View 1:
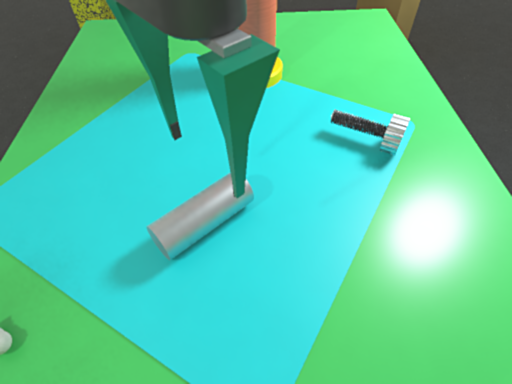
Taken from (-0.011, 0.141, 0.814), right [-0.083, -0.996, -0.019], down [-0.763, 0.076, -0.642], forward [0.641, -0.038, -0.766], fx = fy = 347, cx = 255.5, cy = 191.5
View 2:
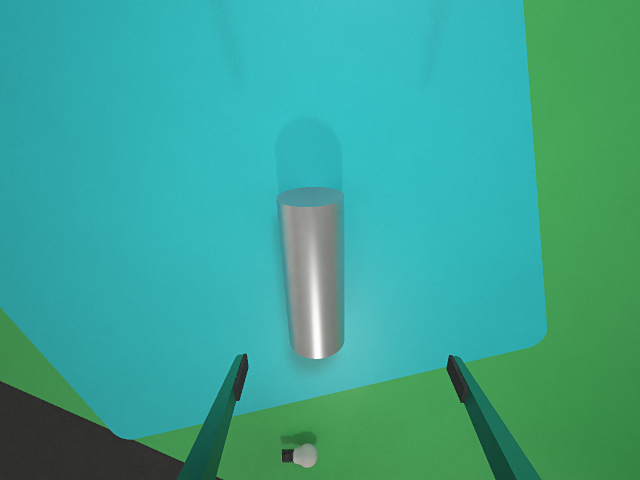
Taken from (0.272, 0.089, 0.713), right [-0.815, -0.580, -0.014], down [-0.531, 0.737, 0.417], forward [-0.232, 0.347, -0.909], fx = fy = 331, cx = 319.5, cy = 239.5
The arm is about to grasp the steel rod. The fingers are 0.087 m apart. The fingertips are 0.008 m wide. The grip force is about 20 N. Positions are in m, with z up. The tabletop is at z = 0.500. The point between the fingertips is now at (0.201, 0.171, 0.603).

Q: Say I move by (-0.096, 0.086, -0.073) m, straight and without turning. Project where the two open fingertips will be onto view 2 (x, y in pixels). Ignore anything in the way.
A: (317, 410) and (426, 411)

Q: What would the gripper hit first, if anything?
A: Nothing

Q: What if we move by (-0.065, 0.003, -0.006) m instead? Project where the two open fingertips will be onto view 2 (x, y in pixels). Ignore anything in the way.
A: (359, 412) and (533, 414)

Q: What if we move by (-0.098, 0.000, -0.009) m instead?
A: (410, 430) and (575, 431)
